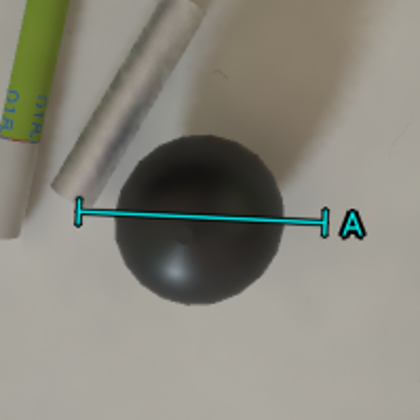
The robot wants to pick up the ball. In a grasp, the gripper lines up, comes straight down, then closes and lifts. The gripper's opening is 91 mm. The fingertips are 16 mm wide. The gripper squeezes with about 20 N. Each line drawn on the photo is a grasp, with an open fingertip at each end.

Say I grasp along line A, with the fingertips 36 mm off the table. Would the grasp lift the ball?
Yes.
